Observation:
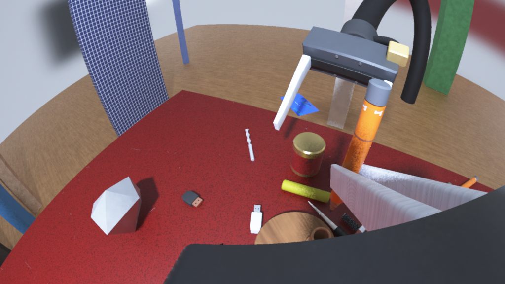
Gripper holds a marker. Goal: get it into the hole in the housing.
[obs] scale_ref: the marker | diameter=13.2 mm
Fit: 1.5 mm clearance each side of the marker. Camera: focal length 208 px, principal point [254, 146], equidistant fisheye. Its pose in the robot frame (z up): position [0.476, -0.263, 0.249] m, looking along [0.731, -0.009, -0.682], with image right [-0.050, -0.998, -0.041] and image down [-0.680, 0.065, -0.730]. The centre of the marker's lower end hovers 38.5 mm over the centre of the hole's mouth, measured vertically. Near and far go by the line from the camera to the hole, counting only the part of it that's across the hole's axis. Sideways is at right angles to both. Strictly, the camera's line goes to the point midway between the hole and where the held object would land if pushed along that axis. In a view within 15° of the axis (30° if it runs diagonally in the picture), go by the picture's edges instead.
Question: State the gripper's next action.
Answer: Tilt the marker's back end 4 degrees toward the camera, pivoting on its leading end. Shift the marker 3.9 mm right and 6.6 mm toward the camera. Then slide it straight in.
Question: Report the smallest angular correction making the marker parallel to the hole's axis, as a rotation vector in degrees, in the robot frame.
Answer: [-2, -3, 0]
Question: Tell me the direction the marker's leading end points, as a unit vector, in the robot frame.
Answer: [-0.05, 0.04, -1.00]
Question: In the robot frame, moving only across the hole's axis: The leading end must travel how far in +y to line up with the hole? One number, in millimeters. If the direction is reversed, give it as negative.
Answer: 1.2
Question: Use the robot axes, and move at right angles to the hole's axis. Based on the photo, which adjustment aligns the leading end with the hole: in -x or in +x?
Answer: -x
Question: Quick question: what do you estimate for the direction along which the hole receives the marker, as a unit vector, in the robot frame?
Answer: [0.00, 0.00, -1.00]
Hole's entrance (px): [321, 236]
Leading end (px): [330, 211]
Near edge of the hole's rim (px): [317, 242]
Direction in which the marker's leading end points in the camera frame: [0.00, 0.77, 0.64]
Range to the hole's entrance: 21.9 cm
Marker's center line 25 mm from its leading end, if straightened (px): [338, 195]
